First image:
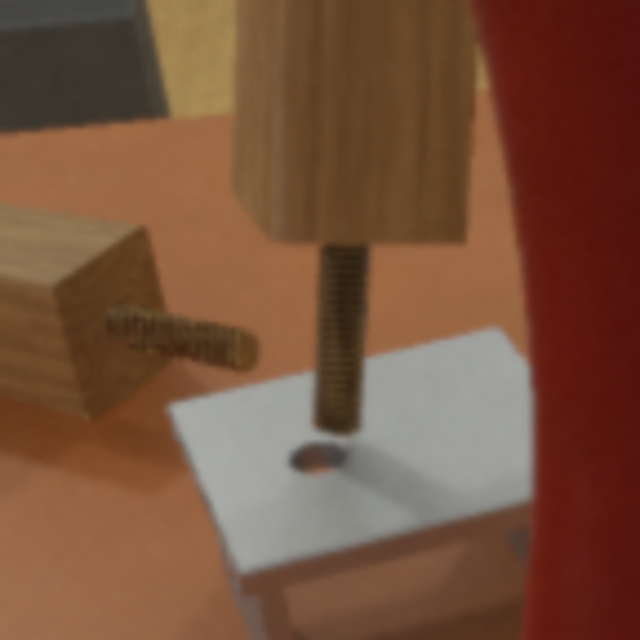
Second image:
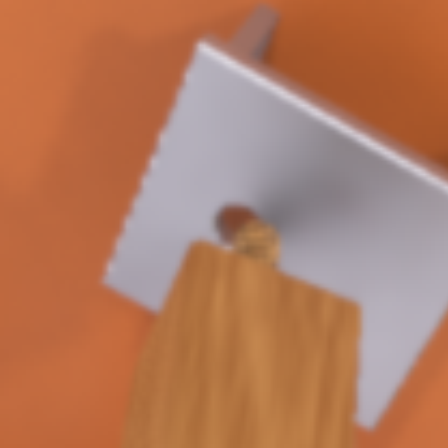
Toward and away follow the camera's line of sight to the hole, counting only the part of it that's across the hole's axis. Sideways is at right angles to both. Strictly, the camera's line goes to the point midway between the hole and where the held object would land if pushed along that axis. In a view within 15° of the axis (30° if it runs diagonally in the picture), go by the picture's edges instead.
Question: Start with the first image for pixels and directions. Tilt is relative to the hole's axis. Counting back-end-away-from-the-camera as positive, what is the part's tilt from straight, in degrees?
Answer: 8 degrees

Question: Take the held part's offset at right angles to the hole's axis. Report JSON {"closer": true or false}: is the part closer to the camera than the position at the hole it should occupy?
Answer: {"closer": false}

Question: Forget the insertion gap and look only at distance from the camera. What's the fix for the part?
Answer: Move it toward the camera.

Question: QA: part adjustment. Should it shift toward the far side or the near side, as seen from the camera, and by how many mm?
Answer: Near side, 1.9 mm

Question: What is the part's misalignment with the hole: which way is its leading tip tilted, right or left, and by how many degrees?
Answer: Left, 12 degrees

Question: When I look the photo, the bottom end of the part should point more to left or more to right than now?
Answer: right

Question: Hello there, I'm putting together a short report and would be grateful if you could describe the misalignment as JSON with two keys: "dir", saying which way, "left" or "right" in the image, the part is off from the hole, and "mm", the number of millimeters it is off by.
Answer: {"dir": "right", "mm": 2.6}

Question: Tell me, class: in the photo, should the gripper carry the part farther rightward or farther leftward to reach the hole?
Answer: It should carry it farther leftward.

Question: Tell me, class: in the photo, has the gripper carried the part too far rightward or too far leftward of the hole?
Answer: It has carried it too far rightward.
